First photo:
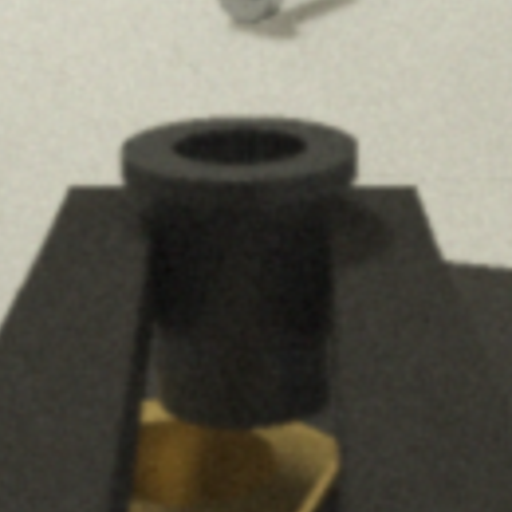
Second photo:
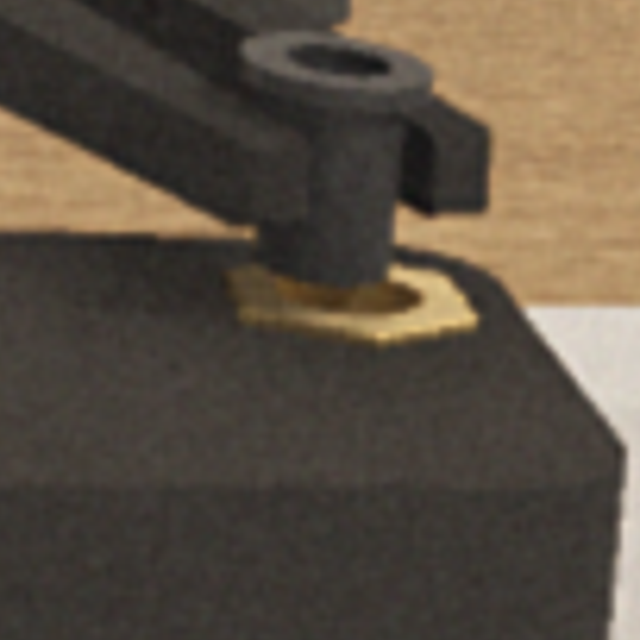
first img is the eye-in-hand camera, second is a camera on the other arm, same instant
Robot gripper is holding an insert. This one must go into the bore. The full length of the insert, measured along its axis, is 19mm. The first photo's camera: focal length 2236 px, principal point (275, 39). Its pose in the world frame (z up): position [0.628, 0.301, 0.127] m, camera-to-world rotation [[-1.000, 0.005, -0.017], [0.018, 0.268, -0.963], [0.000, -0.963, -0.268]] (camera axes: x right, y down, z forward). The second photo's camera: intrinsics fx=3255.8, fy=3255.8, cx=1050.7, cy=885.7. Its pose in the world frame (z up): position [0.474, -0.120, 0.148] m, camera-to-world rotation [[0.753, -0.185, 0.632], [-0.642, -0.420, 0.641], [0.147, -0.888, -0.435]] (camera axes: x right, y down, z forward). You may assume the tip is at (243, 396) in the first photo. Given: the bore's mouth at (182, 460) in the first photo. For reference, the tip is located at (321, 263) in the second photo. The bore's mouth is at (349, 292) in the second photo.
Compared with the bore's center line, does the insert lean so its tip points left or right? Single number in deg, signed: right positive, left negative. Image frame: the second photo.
-2

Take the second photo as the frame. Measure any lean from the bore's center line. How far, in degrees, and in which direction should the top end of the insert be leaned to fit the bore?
2° to the left

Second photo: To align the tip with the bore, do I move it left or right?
right

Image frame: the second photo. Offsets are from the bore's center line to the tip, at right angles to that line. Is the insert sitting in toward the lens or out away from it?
in

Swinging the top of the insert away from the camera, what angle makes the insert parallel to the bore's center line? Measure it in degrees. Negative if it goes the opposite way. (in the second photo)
+2

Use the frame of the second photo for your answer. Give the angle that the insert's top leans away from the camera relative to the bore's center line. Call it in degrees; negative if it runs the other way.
-2
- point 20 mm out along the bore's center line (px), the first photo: (179, 206)
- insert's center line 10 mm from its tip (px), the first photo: (241, 269)
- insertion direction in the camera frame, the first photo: [0.00, 0.96, 0.27]
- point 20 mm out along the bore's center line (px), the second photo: (360, 86)
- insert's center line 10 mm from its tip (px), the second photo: (330, 160)
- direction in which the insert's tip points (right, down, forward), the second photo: [-0.18, 0.87, 0.46]
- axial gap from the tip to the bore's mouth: 4.0 mm
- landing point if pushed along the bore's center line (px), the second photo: (319, 303)
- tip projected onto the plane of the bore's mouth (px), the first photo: (244, 444)

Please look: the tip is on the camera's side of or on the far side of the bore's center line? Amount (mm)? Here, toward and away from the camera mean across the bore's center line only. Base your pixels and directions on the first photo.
2.4 mm to the far side

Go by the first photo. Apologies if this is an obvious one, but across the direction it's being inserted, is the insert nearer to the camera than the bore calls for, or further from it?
further

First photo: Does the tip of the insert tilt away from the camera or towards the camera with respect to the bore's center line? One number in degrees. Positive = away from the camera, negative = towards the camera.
-3

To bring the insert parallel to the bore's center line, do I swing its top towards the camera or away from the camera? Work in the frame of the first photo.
towards

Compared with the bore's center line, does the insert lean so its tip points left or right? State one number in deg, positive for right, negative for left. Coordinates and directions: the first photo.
+1
